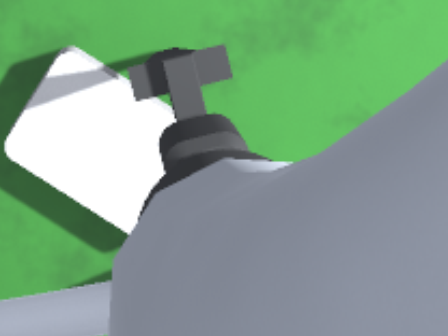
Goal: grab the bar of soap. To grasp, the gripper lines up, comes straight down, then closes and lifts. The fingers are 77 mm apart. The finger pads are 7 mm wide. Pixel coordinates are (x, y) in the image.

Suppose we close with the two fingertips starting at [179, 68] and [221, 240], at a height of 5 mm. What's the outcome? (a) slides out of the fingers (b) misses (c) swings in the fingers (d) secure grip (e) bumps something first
a
